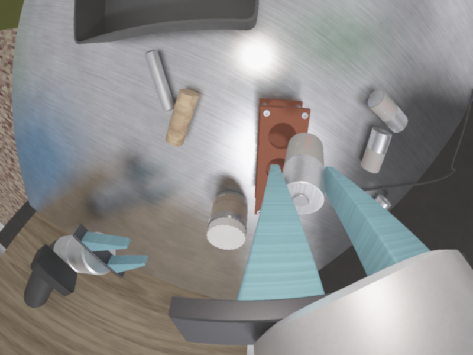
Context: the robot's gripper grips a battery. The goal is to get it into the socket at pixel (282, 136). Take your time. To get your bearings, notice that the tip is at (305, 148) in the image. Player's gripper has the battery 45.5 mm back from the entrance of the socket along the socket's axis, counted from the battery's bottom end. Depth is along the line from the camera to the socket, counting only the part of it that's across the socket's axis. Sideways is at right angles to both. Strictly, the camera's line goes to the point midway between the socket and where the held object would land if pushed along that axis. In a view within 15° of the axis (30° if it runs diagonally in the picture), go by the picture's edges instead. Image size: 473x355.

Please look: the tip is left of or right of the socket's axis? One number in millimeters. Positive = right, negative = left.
13.8
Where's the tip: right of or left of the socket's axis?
Right
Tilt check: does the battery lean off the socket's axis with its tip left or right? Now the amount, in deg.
Right, 17°
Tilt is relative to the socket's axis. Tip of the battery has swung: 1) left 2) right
2
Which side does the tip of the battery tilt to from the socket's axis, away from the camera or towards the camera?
Towards
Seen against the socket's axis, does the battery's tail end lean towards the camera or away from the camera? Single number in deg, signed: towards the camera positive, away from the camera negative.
-2
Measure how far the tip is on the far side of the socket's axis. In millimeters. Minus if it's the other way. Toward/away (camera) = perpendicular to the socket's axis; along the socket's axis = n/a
-4.0
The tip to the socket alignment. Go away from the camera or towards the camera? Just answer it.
Away
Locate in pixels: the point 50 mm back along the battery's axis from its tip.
(300, 199)
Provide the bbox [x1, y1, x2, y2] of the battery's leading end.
[287, 132, 323, 162]
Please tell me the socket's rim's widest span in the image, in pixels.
28 px
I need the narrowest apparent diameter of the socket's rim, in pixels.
26 px
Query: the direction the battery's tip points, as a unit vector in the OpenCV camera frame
[0.30, -0.66, 0.69]
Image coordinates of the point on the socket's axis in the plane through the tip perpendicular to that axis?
(290, 159)
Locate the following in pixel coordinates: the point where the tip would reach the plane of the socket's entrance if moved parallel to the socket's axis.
(294, 126)
